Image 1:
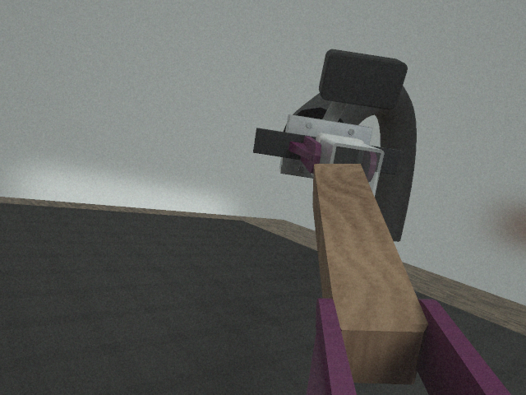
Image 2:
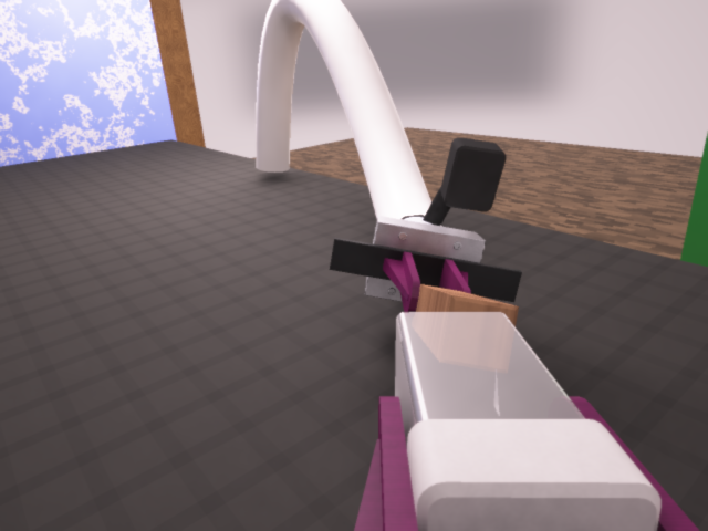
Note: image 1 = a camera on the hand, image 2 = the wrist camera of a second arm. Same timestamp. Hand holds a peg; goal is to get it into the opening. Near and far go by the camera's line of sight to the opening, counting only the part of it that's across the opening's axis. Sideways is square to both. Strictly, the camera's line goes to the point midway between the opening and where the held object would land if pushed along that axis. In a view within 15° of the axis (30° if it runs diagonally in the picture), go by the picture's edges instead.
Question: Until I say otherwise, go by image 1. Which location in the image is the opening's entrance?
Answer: x=354, y=171
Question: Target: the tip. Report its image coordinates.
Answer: x=335, y=183
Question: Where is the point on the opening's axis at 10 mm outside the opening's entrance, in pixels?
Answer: x=358, y=174
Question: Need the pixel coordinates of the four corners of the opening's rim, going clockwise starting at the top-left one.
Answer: x=336, y=146, x=381, y=153, x=371, y=196, x=327, y=189
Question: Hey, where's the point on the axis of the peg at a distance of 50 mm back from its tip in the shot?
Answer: x=350, y=246
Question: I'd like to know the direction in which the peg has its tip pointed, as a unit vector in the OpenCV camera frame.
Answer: [0.06, -0.47, 0.88]
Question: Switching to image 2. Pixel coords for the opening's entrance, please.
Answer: x=449, y=362
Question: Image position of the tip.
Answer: x=480, y=334
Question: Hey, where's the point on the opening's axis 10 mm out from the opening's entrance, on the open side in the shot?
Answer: x=443, y=346
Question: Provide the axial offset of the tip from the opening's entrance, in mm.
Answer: 26 mm
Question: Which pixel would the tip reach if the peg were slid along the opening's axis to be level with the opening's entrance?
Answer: x=503, y=375
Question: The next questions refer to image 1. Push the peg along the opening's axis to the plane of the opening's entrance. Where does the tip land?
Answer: x=327, y=174
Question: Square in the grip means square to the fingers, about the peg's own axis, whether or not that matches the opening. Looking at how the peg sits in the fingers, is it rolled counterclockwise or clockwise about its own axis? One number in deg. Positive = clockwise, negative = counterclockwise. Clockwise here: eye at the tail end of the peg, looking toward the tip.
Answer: 0
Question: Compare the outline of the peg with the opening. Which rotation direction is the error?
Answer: Counterclockwise
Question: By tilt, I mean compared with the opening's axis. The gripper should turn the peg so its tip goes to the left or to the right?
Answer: So the tip goes to the left.
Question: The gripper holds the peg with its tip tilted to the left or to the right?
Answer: The tip is tilted to the right.
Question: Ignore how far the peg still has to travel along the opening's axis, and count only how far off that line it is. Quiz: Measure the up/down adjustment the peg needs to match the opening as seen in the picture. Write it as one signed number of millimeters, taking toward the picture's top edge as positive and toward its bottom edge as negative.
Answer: +1 mm
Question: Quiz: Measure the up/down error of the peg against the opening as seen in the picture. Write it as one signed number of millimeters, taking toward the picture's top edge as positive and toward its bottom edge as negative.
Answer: -1 mm
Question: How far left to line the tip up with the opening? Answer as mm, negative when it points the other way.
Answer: -14
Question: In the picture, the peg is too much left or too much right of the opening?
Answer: Too much left
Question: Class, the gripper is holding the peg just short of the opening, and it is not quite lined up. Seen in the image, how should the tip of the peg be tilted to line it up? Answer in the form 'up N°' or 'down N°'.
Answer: down 15°
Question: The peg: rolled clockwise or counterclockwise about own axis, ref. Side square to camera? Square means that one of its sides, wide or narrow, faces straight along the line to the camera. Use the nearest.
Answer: Clockwise
